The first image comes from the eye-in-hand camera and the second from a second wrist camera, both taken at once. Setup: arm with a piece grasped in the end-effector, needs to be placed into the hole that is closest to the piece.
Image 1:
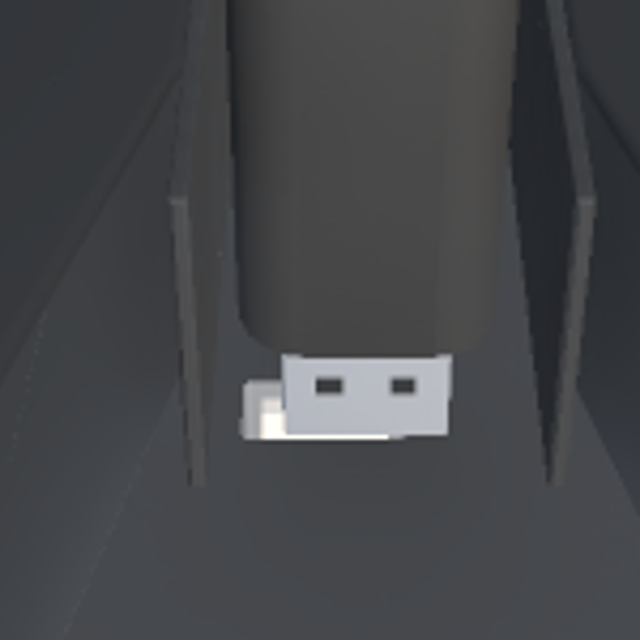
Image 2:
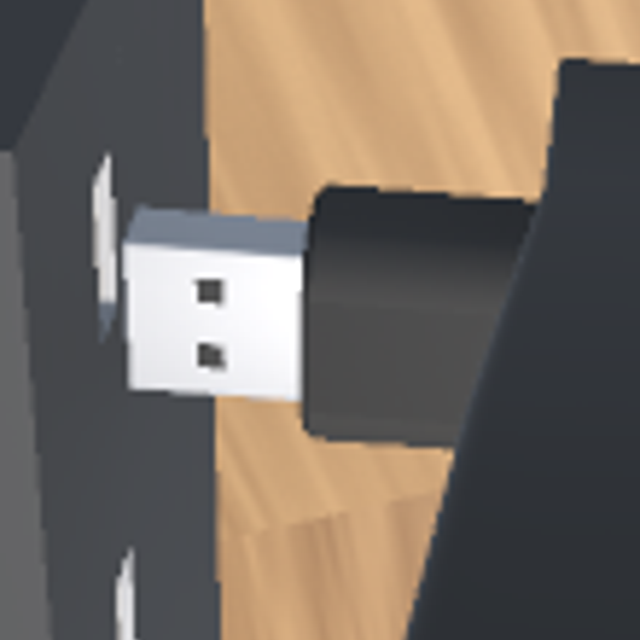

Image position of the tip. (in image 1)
(364, 409)
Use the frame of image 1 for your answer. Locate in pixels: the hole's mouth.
(325, 410)
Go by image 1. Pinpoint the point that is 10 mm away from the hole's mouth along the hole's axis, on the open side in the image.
(325, 321)
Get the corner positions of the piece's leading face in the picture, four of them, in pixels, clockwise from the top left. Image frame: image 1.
(284, 383), (444, 384), (447, 437), (283, 436)
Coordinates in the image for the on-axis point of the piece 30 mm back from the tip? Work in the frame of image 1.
(369, 112)
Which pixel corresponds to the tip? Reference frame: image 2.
(131, 298)
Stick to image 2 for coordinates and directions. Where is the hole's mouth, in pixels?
(105, 248)
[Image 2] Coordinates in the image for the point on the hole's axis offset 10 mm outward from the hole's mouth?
(256, 260)
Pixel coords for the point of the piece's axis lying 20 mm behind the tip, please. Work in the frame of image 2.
(430, 321)
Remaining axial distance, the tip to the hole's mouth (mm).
2 mm
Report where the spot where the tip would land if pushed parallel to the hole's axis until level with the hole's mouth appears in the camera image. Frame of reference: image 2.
(103, 296)
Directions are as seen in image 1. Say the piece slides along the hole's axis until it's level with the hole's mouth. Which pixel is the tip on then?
(364, 426)
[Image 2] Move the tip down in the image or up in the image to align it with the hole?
Up
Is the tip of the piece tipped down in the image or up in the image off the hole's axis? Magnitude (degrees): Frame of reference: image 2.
0°
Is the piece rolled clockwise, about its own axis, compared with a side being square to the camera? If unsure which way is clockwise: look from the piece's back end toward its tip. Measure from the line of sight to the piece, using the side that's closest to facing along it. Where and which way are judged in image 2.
No
